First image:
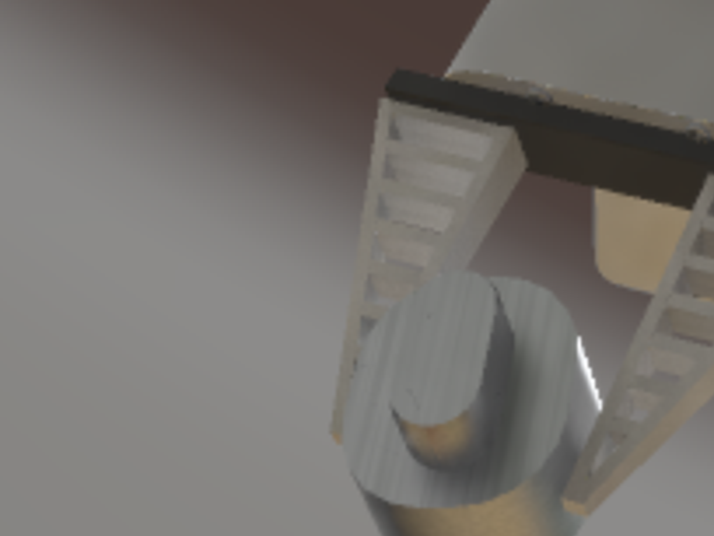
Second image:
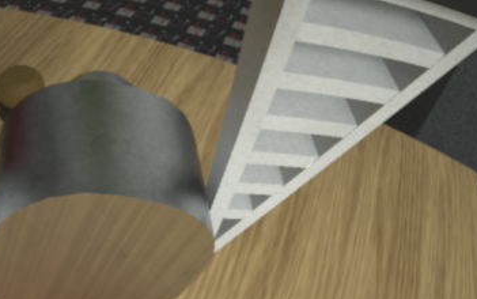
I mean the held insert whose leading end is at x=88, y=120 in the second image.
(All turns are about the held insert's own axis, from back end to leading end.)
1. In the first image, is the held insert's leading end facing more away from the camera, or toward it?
Toward
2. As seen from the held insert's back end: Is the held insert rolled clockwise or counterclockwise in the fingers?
Clockwise
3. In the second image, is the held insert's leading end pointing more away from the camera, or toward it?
Away
